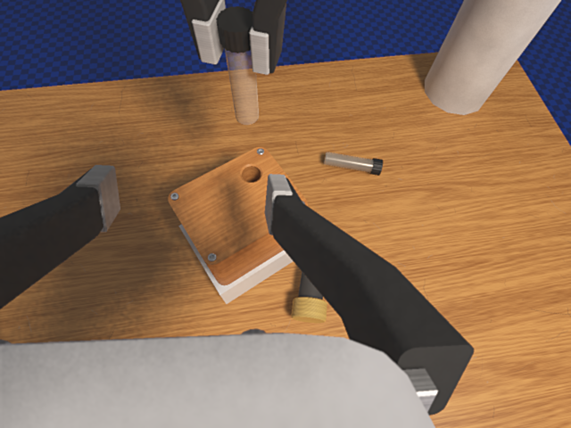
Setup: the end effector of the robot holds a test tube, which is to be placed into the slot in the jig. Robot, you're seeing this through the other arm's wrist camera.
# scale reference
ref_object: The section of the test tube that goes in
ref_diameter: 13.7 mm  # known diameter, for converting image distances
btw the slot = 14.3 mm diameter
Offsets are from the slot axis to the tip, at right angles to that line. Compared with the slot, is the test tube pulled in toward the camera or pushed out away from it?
Pushed out

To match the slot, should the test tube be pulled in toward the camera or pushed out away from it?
Pulled in

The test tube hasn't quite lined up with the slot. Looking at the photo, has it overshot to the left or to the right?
It has overshot to the right.

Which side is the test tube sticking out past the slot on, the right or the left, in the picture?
right

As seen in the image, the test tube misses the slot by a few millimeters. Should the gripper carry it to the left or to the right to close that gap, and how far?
To the left, 1.7 mm
